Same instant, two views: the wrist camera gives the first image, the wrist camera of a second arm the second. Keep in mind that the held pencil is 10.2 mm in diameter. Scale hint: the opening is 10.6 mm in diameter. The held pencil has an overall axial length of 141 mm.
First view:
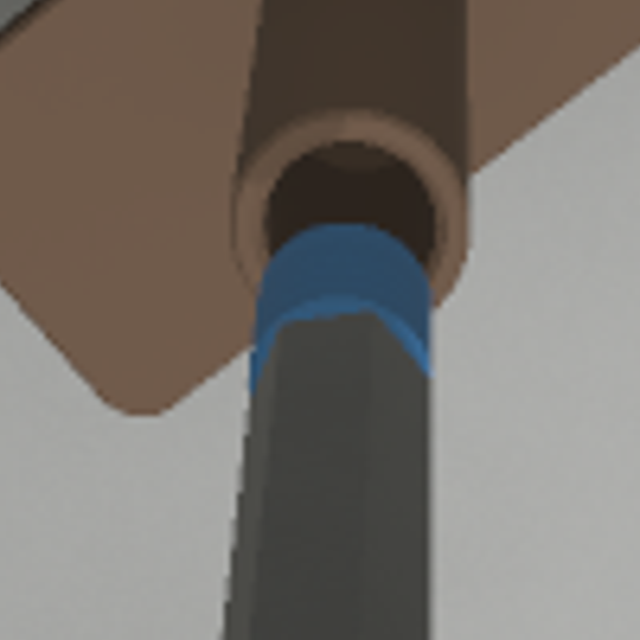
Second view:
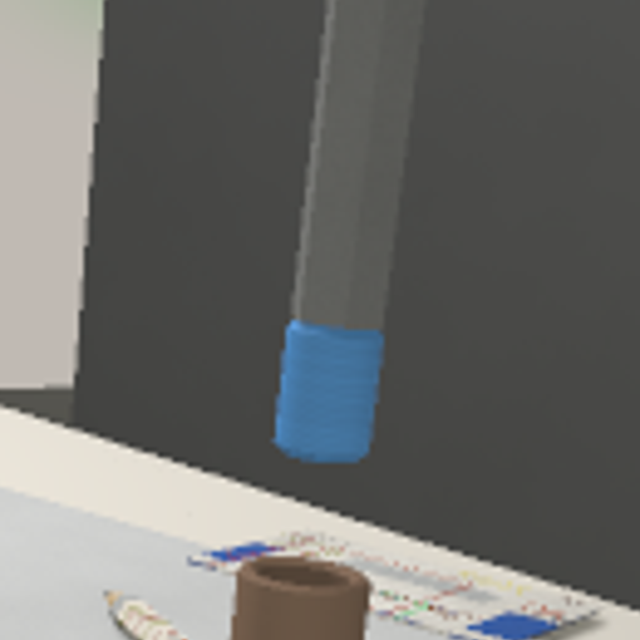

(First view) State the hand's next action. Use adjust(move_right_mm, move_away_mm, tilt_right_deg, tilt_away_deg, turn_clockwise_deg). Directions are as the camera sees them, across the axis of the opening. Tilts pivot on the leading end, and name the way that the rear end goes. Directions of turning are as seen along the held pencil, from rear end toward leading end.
adjust(0.0, 0.2, 0, 0, 0)
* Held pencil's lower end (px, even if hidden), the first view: (345, 302)
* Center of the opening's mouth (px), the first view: (349, 230)
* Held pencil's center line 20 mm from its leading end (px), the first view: (337, 434)
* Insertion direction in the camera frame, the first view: [0.00, -0.55, 0.84]
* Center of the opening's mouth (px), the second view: (305, 572)
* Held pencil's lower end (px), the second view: (320, 455)
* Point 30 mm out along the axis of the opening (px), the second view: (340, 293)
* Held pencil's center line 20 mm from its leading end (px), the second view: (343, 263)
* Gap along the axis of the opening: 13.0 mm
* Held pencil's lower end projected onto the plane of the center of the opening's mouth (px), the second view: (305, 573)
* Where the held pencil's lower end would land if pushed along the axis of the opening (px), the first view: (350, 227)

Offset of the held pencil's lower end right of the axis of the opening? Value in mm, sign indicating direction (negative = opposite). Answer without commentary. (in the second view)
+0.1
